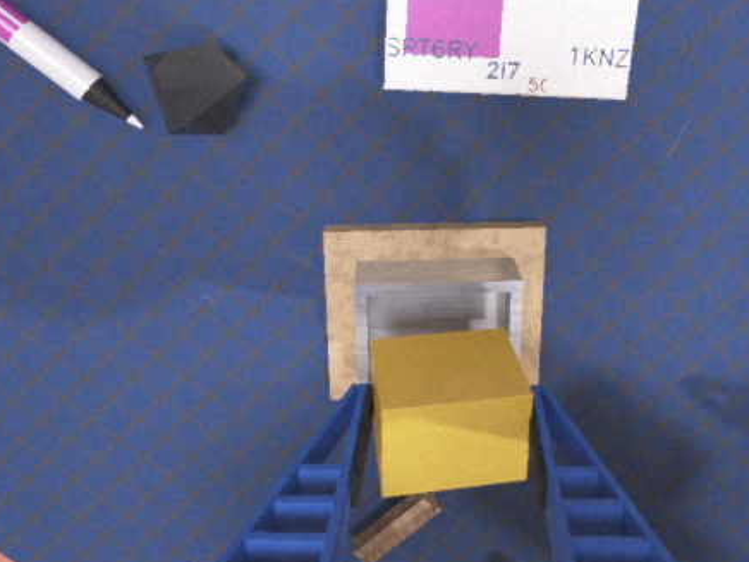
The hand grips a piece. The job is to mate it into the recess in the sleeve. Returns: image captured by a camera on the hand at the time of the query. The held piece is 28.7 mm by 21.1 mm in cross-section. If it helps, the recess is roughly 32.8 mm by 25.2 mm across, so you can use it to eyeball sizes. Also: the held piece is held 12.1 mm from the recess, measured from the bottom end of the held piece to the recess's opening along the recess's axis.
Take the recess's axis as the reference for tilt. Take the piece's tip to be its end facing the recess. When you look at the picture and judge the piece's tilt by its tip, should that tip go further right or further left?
The tip should go further right.
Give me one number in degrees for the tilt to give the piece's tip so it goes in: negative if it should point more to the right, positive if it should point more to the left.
-5°
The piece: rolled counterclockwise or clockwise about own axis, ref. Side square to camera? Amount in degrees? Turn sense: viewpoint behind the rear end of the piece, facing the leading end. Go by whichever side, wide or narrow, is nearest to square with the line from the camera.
Clockwise, 13 deg
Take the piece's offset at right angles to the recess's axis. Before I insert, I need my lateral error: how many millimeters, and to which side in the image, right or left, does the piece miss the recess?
1 mm, left
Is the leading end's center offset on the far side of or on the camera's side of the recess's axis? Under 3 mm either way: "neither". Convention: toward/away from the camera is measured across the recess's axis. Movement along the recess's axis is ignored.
neither
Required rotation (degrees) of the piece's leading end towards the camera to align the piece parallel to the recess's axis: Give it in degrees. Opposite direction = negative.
-7
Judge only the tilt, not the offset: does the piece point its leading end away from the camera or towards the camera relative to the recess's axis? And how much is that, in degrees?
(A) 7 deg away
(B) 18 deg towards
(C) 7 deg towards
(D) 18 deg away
C
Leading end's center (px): [437, 373]
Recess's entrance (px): [439, 343]
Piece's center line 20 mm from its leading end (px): [454, 438]
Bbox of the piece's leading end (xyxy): [370, 327, 504, 419]
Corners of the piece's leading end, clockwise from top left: [370, 338], [504, 327], [499, 405], [372, 419]
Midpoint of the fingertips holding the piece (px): [449, 398]
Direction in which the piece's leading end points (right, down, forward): [-0.18, -0.39, 0.90]
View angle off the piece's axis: 39 deg
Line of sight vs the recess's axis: 30 deg
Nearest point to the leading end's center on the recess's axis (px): [442, 371]
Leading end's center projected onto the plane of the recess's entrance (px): [434, 345]
